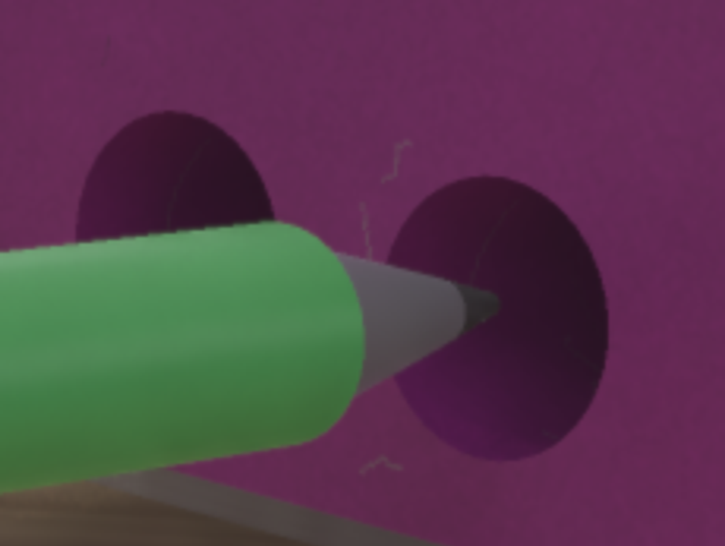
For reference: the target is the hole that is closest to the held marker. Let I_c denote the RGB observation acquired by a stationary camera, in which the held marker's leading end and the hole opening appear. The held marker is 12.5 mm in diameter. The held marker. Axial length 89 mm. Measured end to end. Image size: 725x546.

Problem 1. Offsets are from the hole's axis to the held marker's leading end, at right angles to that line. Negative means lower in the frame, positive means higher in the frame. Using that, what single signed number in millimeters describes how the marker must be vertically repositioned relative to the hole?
-1 mm
